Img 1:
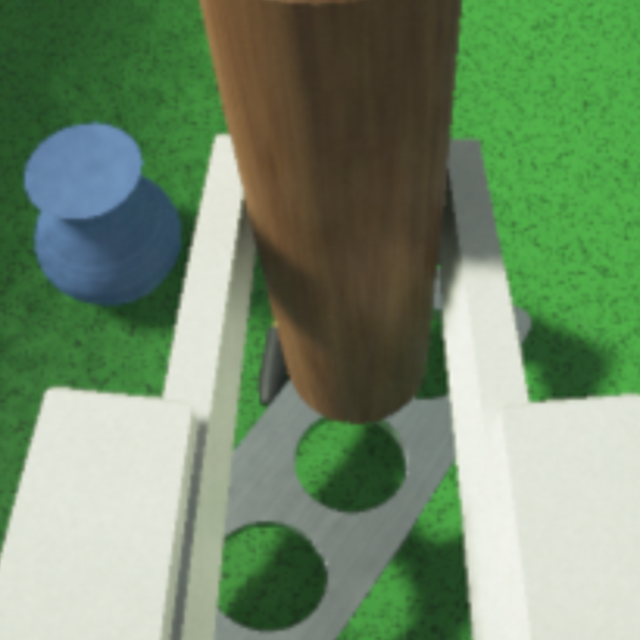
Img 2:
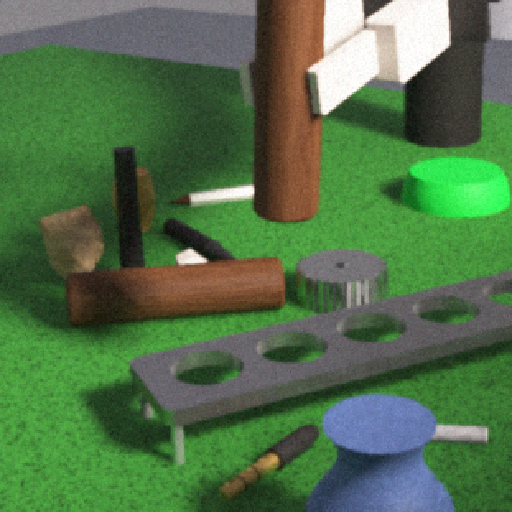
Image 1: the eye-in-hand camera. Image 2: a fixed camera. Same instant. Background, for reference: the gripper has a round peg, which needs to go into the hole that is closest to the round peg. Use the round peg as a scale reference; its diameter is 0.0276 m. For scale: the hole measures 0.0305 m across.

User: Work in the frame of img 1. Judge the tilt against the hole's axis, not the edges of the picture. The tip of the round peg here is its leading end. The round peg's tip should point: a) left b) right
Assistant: a
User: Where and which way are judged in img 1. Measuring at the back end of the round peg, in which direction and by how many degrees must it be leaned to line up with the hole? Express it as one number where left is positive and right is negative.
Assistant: -3°
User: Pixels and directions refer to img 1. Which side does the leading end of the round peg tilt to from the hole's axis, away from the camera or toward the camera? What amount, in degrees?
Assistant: 2° away
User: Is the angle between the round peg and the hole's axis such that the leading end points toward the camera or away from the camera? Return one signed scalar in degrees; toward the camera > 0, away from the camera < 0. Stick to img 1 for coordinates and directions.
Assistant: -2
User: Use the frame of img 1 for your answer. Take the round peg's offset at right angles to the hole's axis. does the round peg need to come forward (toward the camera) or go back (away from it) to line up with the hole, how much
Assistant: forward, 1.7 mm
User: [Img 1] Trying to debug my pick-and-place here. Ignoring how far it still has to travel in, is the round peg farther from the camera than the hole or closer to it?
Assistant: Farther
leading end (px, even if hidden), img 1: x=357, y=364
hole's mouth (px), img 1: x=351, y=460
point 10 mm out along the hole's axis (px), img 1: x=351, y=449
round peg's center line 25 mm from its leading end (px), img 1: x=353, y=310
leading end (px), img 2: x=285, y=213
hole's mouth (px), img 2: x=292, y=346
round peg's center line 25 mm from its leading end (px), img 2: x=286, y=156
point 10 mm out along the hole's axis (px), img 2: x=291, y=325
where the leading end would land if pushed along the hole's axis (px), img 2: x=289, y=348
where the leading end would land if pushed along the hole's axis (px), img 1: x=352, y=454
